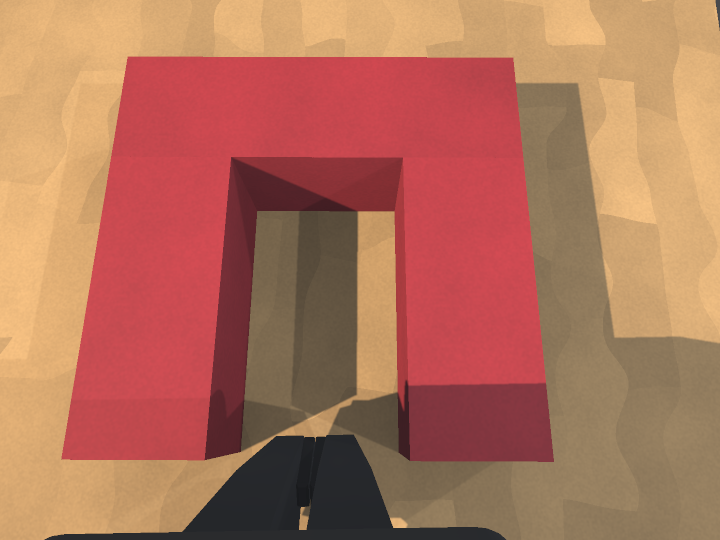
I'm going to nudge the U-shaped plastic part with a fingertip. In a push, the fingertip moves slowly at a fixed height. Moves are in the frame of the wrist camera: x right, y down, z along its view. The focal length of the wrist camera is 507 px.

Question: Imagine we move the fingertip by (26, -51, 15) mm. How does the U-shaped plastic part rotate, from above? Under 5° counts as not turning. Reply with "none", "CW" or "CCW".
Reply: CCW
